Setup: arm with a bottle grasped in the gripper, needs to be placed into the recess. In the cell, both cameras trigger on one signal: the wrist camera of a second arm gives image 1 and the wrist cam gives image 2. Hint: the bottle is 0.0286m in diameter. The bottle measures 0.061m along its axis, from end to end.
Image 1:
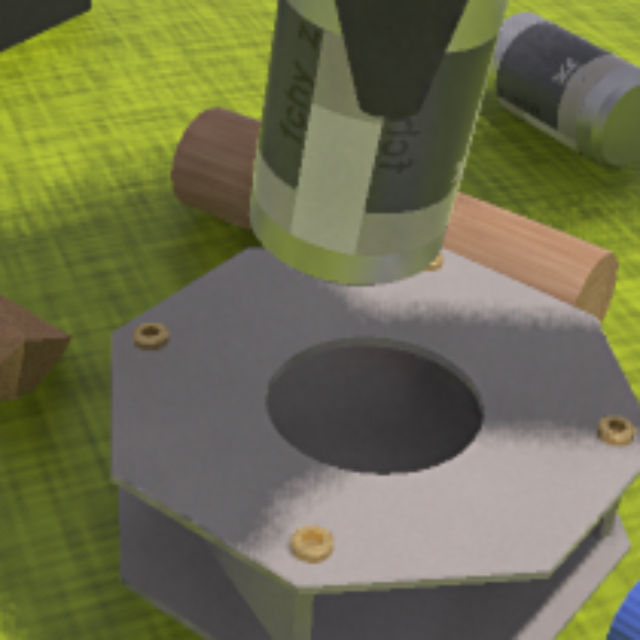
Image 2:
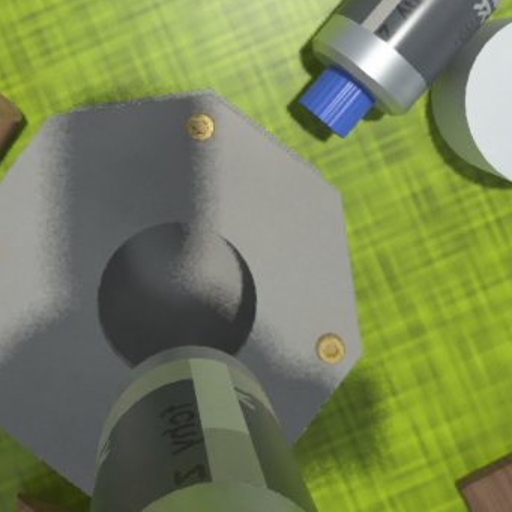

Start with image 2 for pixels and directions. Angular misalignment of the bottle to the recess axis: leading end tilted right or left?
Left
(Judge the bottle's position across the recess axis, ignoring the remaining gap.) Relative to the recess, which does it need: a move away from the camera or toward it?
toward
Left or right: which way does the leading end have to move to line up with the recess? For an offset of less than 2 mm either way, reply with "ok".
Left
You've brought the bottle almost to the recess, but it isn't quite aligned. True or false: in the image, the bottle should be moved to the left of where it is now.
True
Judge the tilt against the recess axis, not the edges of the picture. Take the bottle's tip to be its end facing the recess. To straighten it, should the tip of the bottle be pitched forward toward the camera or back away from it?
The tip should be pitched forward toward the camera.
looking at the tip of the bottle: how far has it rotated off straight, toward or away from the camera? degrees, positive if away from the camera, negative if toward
+6°
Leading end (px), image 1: [344, 231]
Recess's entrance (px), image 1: [375, 401]
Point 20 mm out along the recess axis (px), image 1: [384, 301]
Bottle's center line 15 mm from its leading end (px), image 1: [361, 148]
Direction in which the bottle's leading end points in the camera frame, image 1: [-0.14, 0.60, 0.78]
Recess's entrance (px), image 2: [176, 302]
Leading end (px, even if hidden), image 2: [187, 430]
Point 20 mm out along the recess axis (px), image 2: [170, 345]
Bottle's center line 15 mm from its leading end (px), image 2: [195, 485]
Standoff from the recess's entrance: 34.8 mm
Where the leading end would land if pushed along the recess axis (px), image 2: [194, 333]
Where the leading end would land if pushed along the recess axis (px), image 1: [332, 414]
